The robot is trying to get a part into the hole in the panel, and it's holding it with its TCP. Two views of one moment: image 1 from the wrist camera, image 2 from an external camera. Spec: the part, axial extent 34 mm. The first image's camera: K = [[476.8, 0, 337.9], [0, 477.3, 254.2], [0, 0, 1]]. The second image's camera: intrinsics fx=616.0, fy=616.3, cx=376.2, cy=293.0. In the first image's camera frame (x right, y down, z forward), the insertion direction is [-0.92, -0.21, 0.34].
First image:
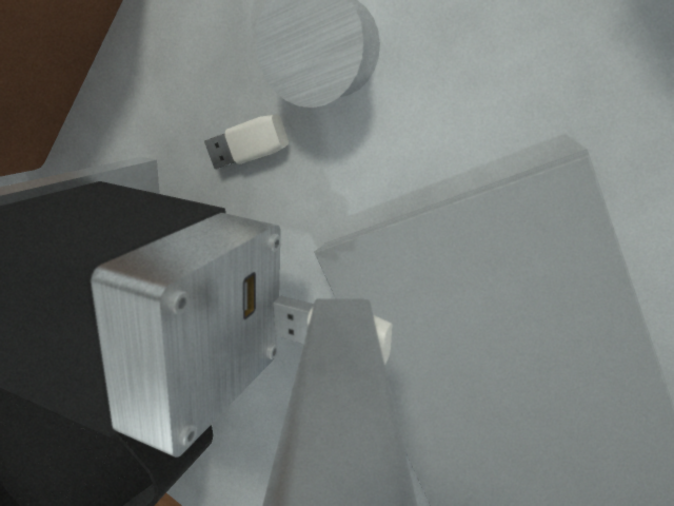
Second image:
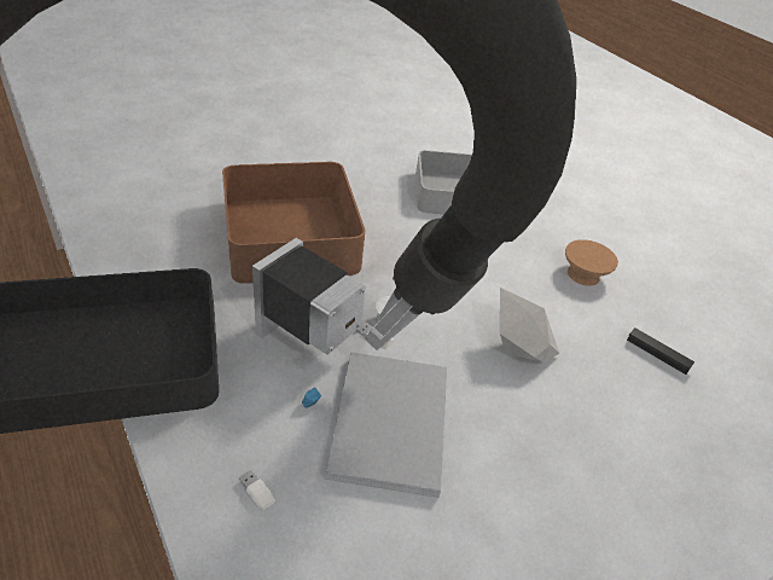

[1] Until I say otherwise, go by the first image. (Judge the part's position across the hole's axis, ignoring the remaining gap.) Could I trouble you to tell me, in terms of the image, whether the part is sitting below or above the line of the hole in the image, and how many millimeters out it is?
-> Below, 3.4 mm
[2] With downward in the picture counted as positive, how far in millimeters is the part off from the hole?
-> +3.4 mm
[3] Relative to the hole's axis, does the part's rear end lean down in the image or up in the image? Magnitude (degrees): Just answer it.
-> Up, 1°
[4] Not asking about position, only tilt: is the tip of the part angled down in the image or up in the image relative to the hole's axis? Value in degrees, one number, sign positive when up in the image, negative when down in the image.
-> -1
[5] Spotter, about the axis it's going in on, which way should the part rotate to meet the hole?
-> Clockwise
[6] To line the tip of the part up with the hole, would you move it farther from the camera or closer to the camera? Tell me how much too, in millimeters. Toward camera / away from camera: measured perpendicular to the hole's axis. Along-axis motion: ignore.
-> Farther, 3.2 mm
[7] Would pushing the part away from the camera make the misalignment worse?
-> No
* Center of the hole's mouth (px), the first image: [249, 295]
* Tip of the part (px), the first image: [277, 315]
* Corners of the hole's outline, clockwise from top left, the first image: [244, 280], [254, 274], [254, 310], [244, 317]
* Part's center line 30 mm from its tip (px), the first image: [372, 341]
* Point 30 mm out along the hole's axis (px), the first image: [337, 320]
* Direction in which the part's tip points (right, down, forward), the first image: [-0.92, -0.19, 0.34]
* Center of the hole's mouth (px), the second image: [350, 323]
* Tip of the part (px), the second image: [360, 326]
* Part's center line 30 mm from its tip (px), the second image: [386, 342]
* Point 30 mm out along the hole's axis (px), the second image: [375, 338]
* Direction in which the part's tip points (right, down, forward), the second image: [-0.81, -0.45, 0.38]
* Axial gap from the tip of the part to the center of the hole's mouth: 12.7 mm
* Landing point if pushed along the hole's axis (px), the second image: [349, 320]
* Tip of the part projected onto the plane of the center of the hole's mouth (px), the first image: [241, 305]
